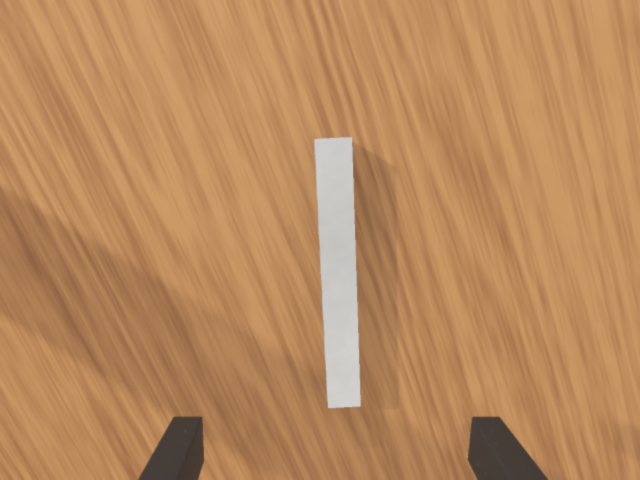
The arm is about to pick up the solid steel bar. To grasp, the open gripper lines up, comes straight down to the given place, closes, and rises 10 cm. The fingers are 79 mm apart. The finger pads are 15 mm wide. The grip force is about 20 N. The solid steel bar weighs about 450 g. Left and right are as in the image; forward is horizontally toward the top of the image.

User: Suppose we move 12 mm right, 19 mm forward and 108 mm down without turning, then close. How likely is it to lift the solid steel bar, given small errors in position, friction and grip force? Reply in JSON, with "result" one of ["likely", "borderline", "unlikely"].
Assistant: {"result": "borderline"}

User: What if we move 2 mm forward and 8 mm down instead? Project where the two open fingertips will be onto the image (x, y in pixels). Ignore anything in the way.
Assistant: [209, 416] and [460, 416]

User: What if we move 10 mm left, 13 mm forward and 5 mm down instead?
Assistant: [171, 391] and [433, 391]

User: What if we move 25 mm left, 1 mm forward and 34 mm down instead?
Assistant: [156, 378] and [370, 379]
